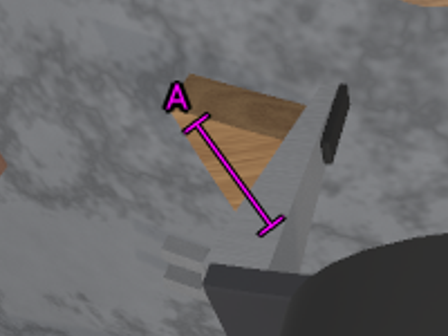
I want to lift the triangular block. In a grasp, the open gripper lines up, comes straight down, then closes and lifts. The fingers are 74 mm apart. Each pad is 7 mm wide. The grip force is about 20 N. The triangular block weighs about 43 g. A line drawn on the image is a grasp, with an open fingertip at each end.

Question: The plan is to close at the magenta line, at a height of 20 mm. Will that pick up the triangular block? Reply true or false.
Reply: false
